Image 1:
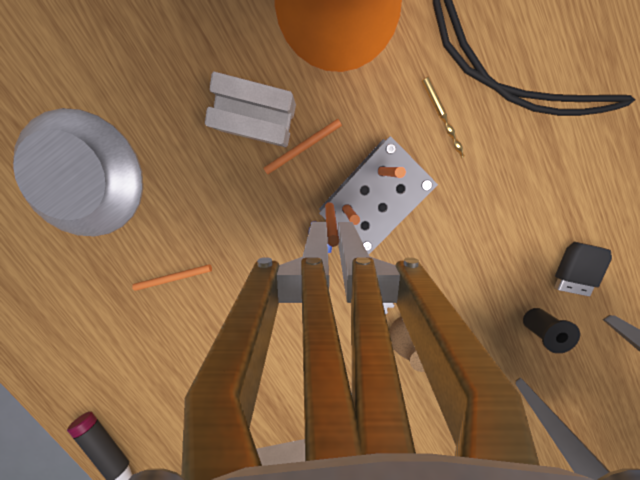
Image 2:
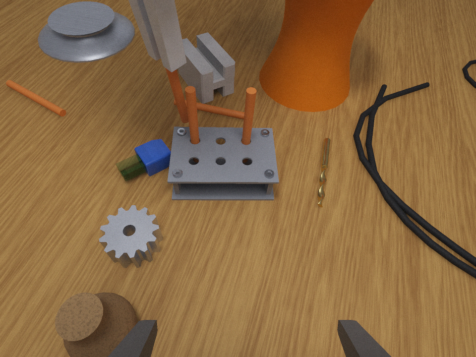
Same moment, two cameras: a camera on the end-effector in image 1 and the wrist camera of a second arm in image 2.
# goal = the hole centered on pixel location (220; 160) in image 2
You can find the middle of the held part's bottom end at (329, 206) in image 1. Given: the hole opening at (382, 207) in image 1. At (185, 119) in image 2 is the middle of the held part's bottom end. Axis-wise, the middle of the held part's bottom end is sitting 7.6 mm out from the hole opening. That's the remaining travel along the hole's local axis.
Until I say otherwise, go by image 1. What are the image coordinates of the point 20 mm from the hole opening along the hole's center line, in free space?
(389, 212)
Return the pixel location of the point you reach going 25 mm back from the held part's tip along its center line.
(330, 217)
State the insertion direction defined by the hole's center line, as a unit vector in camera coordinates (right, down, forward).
[-0.01, -0.23, 0.97]
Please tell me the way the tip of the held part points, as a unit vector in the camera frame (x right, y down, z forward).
[0.00, -0.35, 0.94]
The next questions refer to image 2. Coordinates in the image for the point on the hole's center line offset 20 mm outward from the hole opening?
(220, 139)
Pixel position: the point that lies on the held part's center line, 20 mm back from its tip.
(179, 97)
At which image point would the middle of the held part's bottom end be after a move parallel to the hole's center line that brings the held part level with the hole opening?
(186, 128)
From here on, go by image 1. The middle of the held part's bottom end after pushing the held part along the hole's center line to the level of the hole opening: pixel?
(329, 205)
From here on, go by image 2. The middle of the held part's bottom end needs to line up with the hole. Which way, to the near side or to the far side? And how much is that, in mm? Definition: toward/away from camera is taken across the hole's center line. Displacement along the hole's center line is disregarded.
29.0 mm to the near side
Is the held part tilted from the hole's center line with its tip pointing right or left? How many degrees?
6 degrees right
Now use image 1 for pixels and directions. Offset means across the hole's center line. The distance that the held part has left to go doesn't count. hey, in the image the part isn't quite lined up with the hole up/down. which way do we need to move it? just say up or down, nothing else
down
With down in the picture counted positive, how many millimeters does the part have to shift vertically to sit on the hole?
1.8 mm
